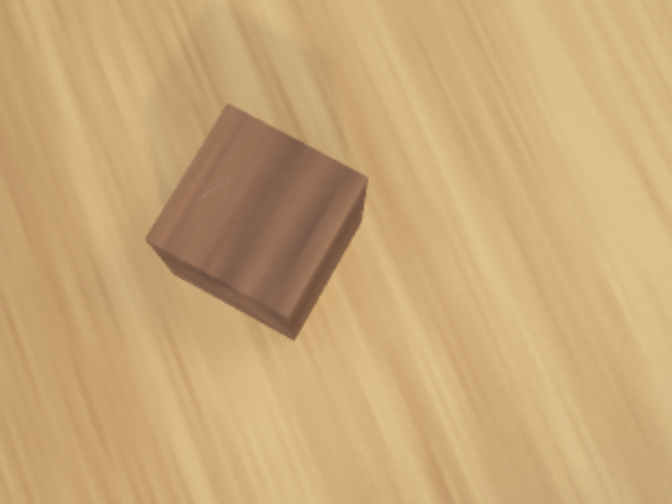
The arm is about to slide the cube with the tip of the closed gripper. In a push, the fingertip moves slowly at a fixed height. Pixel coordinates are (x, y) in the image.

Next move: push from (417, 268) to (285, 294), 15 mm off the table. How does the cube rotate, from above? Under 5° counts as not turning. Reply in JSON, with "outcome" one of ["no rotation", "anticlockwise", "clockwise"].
{"outcome": "clockwise"}
